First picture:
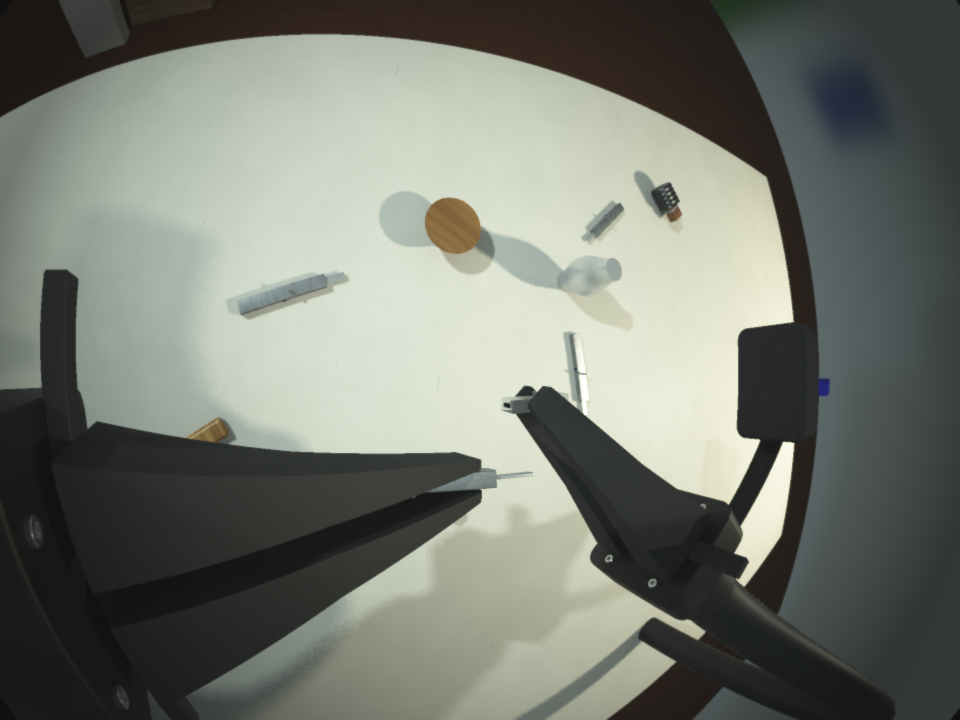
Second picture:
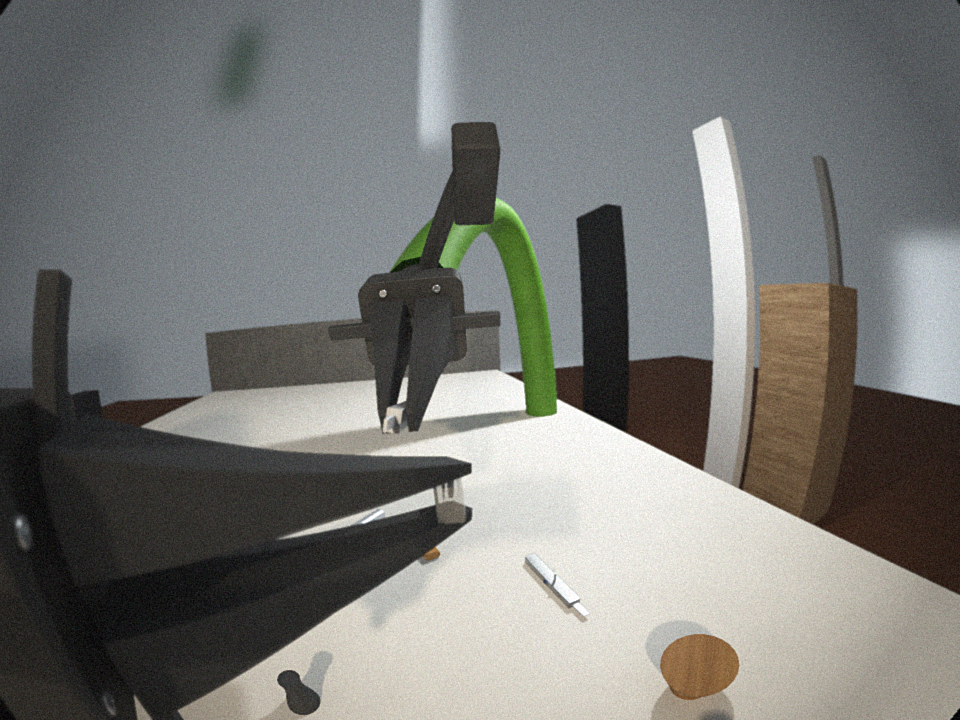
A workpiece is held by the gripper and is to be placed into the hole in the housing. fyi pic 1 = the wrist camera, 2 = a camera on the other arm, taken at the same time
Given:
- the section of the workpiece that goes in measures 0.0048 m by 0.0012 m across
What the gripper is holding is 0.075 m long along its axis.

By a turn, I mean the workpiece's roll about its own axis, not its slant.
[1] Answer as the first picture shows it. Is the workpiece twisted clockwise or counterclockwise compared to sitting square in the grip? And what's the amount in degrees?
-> Counterclockwise, 14°

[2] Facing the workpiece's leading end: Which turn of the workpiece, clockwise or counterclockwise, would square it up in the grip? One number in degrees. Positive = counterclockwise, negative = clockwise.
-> +14

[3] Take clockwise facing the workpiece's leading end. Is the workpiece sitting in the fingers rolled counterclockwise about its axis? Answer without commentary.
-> No
